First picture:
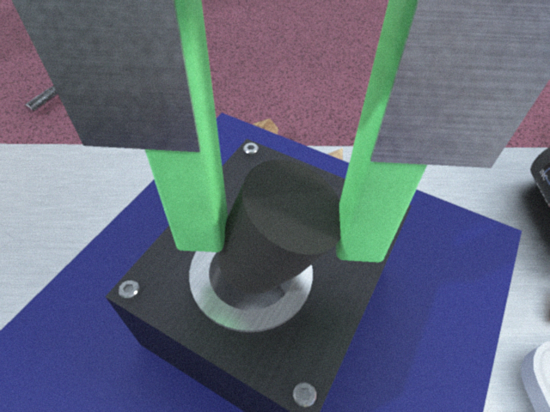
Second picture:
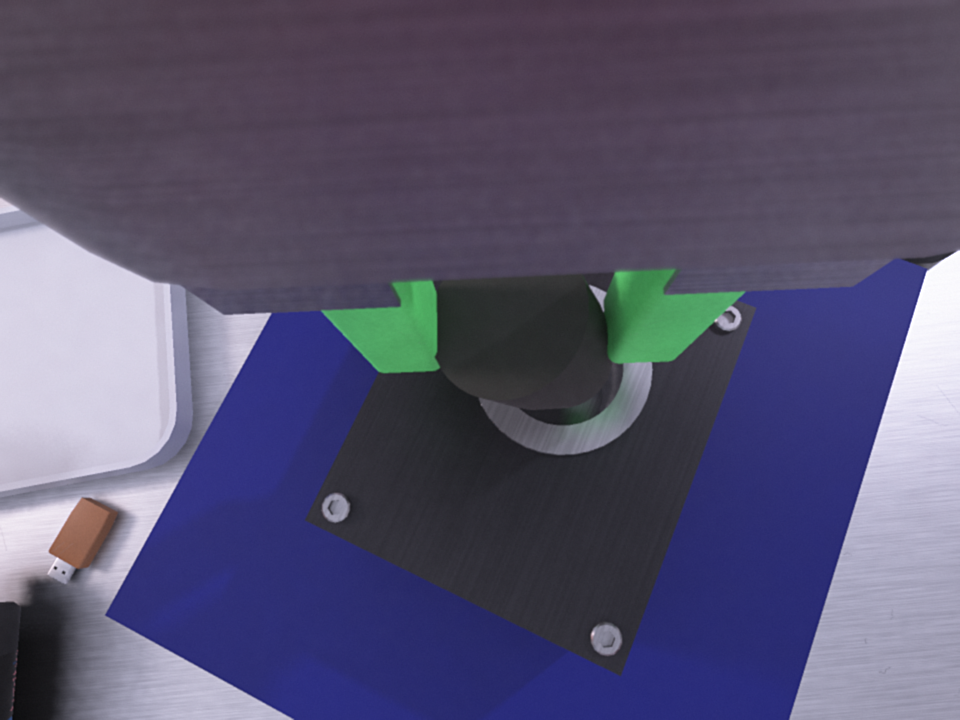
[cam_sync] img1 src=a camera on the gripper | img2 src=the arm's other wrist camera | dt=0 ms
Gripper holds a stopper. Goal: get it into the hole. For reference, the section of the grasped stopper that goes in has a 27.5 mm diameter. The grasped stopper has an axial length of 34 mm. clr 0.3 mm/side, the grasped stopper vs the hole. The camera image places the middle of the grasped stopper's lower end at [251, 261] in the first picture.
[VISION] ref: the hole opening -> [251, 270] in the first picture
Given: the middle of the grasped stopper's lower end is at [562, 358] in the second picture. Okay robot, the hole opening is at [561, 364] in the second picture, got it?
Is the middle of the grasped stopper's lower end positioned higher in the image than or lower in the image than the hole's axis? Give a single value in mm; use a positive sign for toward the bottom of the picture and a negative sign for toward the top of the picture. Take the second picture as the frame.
0

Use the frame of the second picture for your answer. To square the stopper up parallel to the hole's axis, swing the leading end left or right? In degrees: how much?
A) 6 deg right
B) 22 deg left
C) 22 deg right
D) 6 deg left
B

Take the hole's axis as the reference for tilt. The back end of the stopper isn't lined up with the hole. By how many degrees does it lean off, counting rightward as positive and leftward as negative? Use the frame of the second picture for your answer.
-22°
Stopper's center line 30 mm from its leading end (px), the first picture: [289, 211]
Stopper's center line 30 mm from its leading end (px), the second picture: [512, 321]
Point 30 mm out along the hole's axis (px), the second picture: [574, 324]
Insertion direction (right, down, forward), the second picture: [0.05, 0.24, 0.97]
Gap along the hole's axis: 6 mm
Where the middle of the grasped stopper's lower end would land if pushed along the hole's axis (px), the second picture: [560, 364]
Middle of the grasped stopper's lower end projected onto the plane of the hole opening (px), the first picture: [251, 270]

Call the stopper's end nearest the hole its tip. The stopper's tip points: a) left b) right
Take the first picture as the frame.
a

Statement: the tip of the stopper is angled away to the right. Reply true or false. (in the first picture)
false
